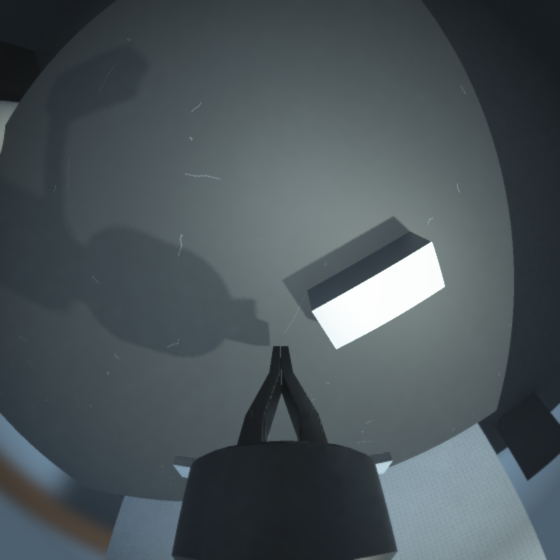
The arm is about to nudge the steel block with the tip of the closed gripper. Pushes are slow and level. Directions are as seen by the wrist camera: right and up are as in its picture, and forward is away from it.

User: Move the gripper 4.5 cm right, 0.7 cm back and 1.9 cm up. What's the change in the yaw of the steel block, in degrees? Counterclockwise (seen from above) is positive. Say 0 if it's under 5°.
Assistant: 7

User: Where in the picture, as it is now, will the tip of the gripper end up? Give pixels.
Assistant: (347, 333)

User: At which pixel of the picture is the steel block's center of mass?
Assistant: (376, 288)

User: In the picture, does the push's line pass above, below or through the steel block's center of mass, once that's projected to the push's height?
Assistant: Below it

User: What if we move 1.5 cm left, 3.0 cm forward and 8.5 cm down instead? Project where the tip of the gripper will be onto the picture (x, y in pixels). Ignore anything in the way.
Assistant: (264, 432)
